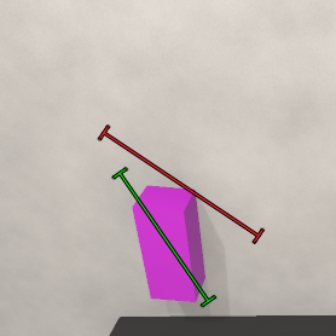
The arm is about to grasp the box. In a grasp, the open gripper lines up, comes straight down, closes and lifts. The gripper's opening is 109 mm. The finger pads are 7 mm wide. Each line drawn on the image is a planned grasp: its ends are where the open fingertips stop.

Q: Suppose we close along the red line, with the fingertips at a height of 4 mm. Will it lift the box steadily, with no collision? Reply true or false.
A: false
